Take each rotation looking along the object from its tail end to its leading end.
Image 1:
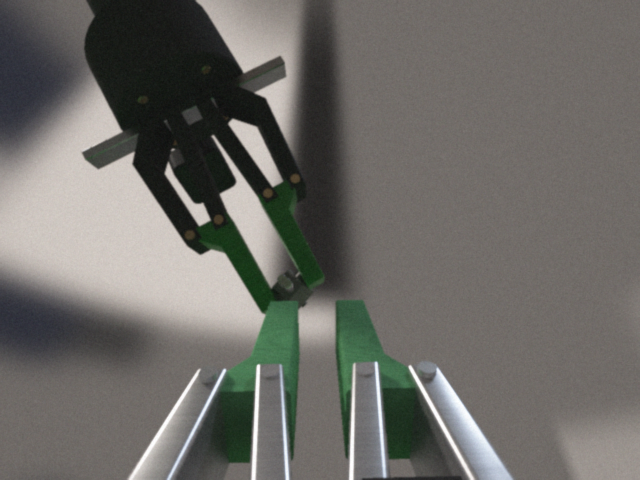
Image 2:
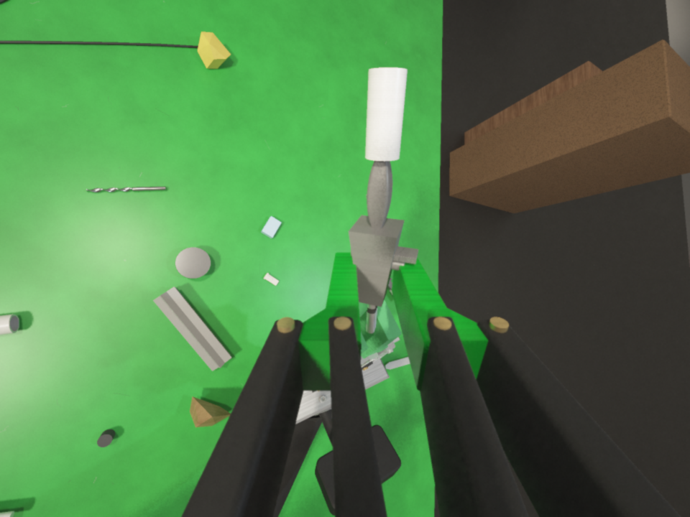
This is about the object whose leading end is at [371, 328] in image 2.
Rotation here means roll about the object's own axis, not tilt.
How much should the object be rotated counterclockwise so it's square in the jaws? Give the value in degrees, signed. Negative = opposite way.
18
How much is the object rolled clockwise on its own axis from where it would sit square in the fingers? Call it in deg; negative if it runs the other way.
18
